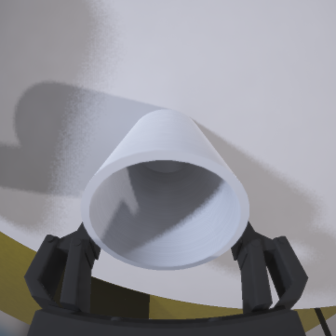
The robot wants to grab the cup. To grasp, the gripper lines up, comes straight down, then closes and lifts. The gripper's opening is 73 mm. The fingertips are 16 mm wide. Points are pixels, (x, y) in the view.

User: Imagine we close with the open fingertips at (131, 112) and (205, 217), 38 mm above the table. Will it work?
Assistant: Yes
